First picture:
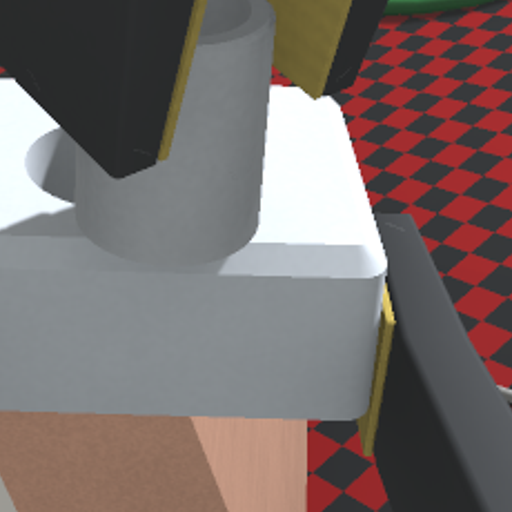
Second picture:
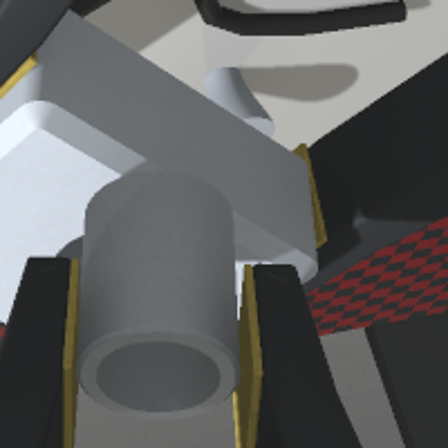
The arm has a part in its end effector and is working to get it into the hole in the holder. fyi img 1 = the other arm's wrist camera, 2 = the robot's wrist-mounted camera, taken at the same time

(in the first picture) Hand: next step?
Move the part 5.0 mm left and 11.0 mm away from the camera. Then guide it straight in.
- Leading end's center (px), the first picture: (166, 212)
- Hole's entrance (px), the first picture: (111, 161)
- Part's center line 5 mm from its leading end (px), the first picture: (169, 160)
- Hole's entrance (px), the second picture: (122, 275)
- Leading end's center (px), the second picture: (158, 220)
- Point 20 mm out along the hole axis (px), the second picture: (118, 436)
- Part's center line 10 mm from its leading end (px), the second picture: (158, 300)
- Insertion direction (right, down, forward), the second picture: [0.04, -0.69, 0.72]
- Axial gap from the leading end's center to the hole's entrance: 1.9 mm
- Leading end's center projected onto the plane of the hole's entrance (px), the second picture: (158, 206)
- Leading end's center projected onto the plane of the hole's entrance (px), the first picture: (165, 232)
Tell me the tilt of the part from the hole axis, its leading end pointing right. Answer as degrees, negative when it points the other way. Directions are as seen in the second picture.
0
